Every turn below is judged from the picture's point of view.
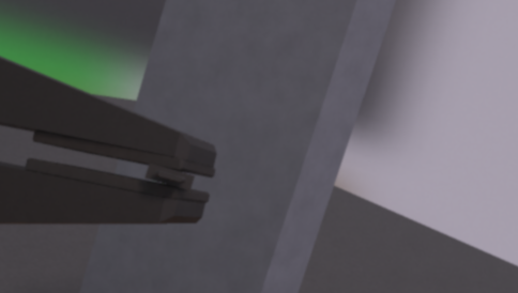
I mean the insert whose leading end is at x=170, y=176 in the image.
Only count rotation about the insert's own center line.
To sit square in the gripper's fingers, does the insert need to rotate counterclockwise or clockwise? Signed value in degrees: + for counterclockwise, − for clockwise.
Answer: +4
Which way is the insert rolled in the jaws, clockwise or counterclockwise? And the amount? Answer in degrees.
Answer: clockwise, 4°
